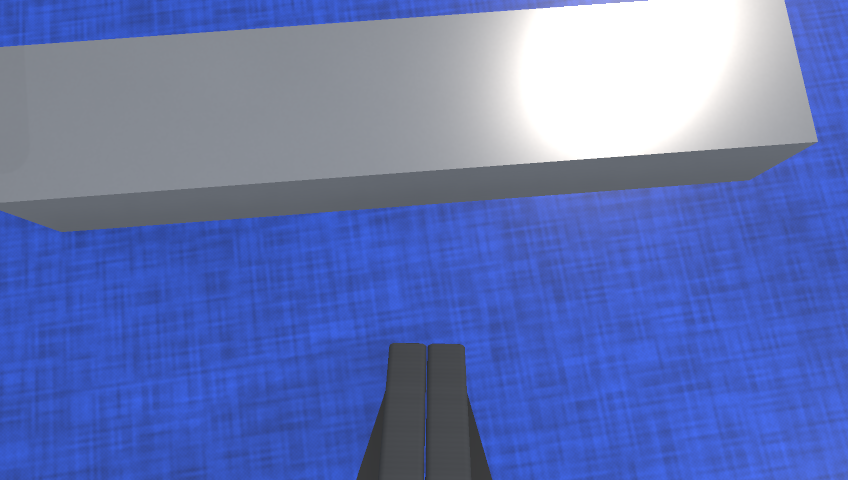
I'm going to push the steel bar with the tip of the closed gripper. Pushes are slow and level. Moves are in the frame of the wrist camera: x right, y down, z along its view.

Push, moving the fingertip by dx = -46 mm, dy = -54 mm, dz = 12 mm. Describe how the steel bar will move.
It slides, and turns clockwise by about 15° (seen from above).

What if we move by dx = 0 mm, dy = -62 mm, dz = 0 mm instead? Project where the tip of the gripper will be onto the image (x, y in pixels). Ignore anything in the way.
[426, 70]

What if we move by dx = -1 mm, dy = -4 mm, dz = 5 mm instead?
[421, 335]

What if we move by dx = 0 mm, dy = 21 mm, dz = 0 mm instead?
[426, 454]
